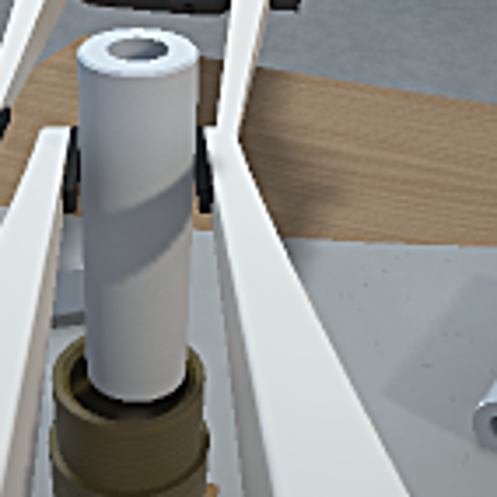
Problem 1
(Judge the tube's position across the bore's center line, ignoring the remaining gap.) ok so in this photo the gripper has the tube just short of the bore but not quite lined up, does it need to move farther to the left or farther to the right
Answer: farther to the left

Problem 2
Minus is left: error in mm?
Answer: 2 mm
